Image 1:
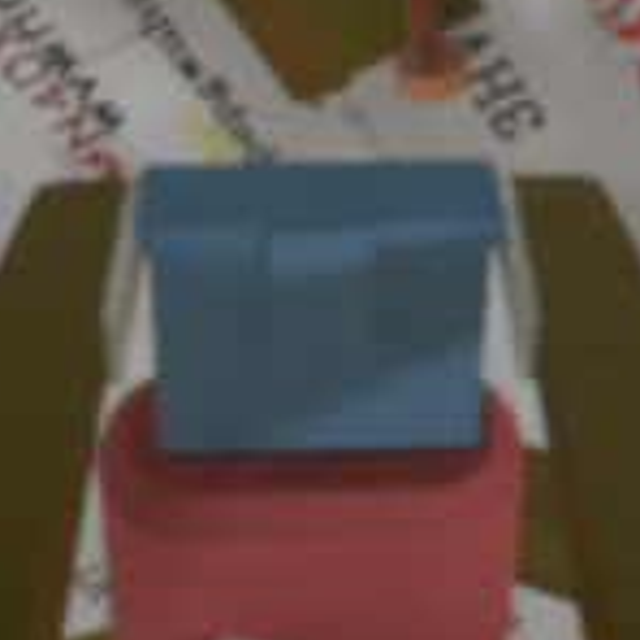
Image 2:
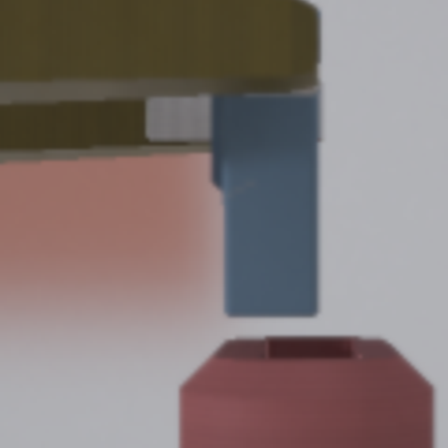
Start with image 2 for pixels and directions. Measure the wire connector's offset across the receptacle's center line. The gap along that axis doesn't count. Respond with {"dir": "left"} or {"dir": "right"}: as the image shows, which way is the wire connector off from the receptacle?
{"dir": "left"}
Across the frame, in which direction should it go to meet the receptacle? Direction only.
right
